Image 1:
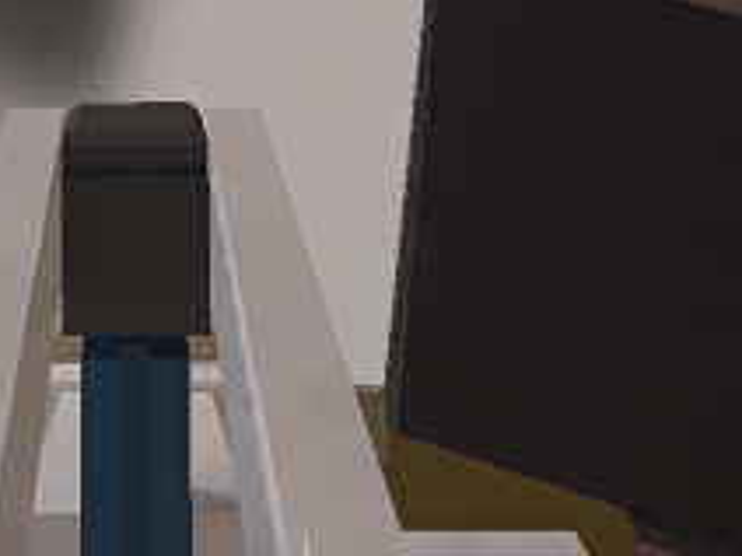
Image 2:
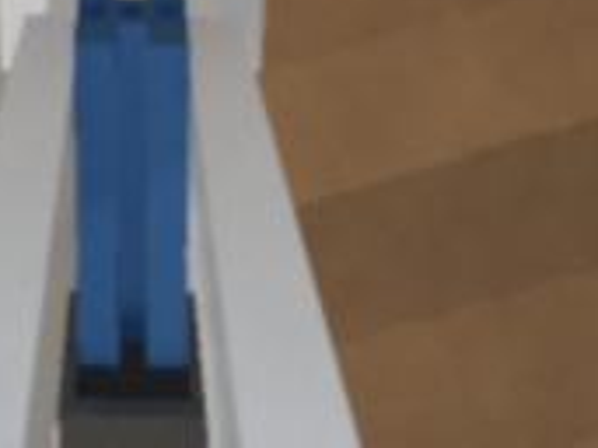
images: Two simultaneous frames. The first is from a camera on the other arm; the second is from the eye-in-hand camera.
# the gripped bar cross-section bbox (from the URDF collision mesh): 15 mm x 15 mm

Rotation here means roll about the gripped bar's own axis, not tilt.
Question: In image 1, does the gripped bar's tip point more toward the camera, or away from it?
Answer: Toward
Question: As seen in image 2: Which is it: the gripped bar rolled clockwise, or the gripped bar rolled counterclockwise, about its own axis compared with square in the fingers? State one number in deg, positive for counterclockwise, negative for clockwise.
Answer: 0.0
